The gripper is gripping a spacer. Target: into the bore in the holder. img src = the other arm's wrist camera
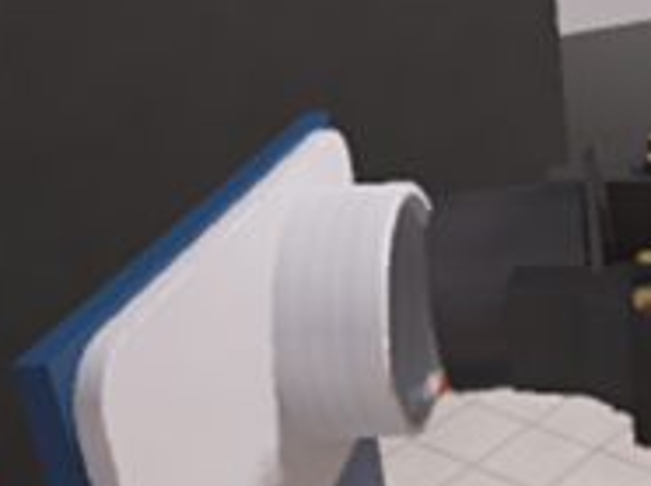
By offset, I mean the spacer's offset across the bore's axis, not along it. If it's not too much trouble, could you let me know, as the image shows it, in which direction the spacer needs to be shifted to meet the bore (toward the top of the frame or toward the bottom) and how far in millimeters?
Toward the bottom of the frame, 2.6 mm
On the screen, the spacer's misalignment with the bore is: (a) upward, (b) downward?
(a) upward
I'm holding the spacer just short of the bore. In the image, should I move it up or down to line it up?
down
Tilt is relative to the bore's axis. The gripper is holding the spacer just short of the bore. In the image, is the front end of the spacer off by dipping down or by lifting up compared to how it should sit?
down
